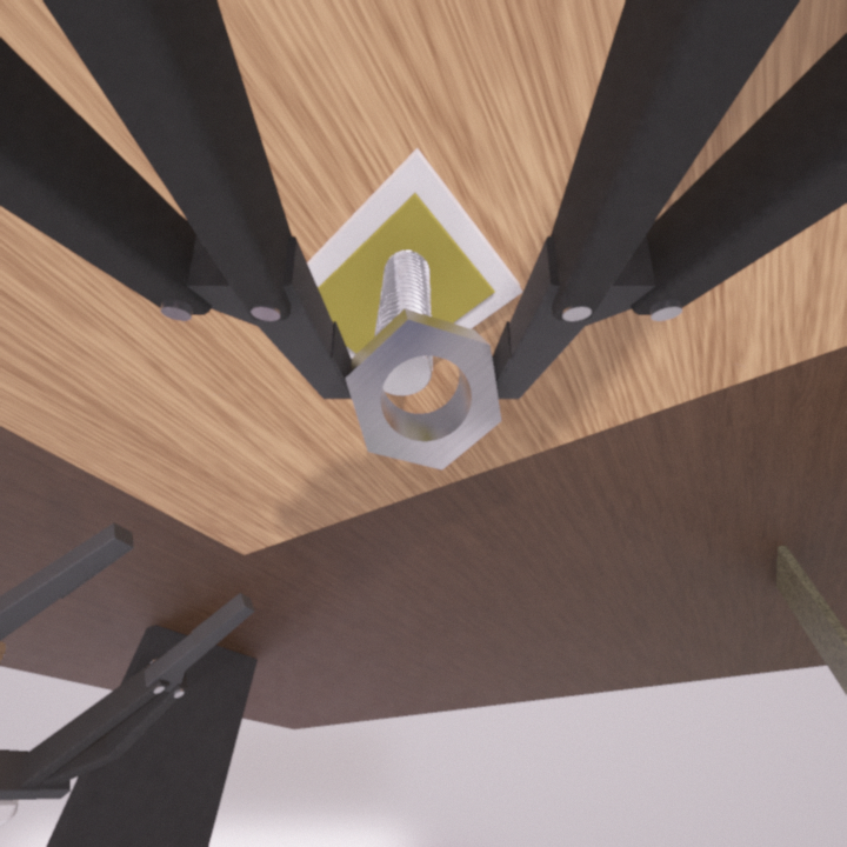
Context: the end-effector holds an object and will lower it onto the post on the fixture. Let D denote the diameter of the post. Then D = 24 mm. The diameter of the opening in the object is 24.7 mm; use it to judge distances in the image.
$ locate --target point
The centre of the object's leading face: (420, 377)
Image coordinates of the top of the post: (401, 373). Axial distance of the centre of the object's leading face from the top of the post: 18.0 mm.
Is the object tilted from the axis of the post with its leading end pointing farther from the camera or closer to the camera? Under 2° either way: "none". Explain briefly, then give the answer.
If it were straight, the object would be seen about 39° from end-on
It's seen about 18° from end-on
Its rear end leans 39 - 18 = 21° closer to the camera, so its leading end points farther from the camera
Final answer: farther

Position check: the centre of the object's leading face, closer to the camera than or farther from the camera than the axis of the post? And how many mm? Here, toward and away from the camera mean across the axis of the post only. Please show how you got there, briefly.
Leading end at (420, 377), post at (401, 373)
Gap along the axis ≈ 18.0 mm
Pushed straight on, it lands at (420, 345)
Its miss has a component of 28.7 px closer to the camera
Scale that way ≈ 2.26 px/mm
Offset = 28.7 / 2.26 = 12.7 mm
Final answer: 12.7 mm closer

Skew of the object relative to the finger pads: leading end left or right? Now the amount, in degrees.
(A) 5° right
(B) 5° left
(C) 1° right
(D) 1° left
B

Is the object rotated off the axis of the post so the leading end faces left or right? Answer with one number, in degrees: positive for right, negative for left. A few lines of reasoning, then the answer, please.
Leading end at (420, 377)
20 mm back along its center line: (426, 400)
If it were straight, that would be at (420, 422)
The difference has a component of 4.6 px right
At about 3.63 px/mm, that's 4.6 / 3.63 = 1.3 mm
Its rear end leans asin(1.3 / 20) = 4° that way, so its leading end points left
Final answer: -4

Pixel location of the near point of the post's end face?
(401, 349)

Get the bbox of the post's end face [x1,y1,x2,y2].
[371, 349, 430, 395]

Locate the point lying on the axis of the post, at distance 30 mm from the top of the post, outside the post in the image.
(397, 432)

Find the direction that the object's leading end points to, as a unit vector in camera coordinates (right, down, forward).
[-0.08, -0.38, 0.92]
